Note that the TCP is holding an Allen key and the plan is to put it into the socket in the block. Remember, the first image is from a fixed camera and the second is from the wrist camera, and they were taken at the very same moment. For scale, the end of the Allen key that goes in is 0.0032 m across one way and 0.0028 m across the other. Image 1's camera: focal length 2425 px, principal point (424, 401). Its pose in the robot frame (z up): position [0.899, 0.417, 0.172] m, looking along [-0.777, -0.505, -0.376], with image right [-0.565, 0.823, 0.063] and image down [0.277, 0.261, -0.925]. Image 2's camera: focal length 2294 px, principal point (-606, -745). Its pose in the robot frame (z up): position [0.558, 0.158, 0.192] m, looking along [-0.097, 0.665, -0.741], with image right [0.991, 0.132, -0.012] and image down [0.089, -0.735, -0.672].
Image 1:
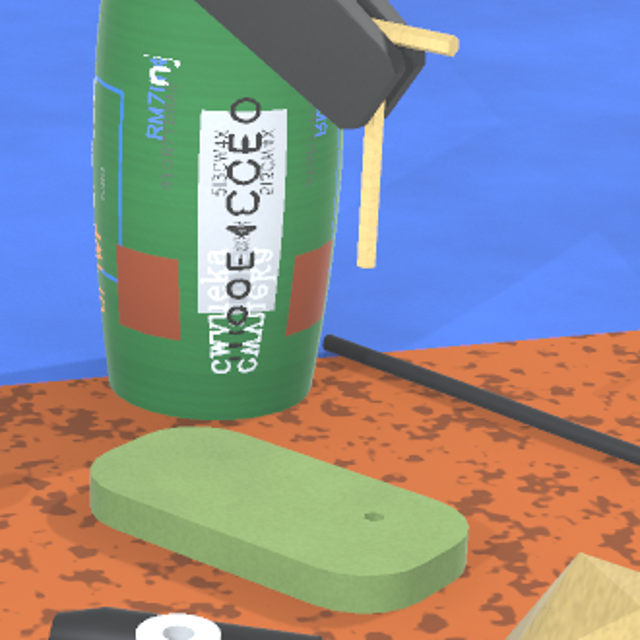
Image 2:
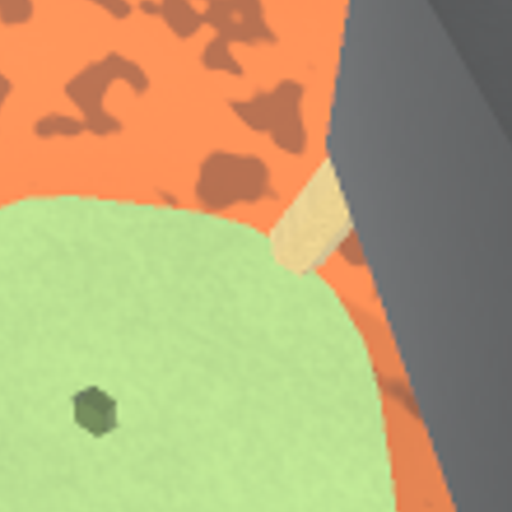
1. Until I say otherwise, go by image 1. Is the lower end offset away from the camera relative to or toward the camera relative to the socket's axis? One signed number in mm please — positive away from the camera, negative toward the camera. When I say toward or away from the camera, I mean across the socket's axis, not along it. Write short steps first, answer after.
Image 1: lower end at (366, 265), socket at (374, 516)
Image 2: lower end at (294, 250), socket at (95, 411)
Let g be the gap along the axis, d the offset away from image 1's camera, and s the offset to the right in image 1
s ≈ -3.6 mm
In image 1 it looks 39.0 mm out along the axis: 0.91 g + 0.42 d = 39.0
In image 2 it looks 15.0 mm out along the axis: 0.36 g - 0.88 d + 0.3 s = 15.0
Solving: g = 43.1 mm, d = -0.6 mm
Final answer: -0.6
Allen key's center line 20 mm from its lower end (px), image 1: (373, 142)
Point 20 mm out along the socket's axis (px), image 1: (381, 403)
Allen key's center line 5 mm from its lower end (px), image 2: (318, 220)
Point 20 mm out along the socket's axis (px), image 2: (157, 323)
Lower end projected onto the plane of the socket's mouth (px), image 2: (132, 454)
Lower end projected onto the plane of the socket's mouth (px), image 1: (351, 517)
